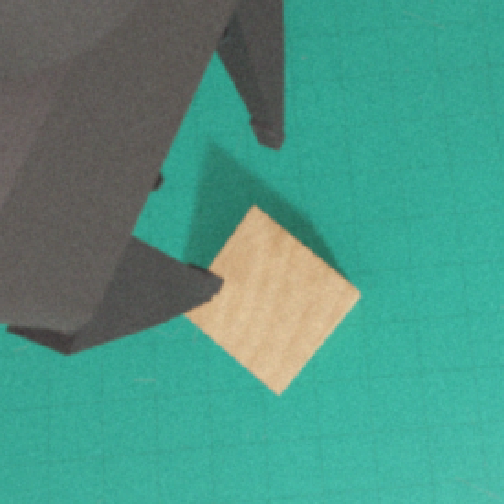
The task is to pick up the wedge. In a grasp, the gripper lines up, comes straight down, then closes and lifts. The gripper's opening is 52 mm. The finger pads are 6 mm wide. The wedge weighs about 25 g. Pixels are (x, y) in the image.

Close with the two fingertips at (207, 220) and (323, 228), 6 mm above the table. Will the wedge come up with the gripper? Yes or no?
No
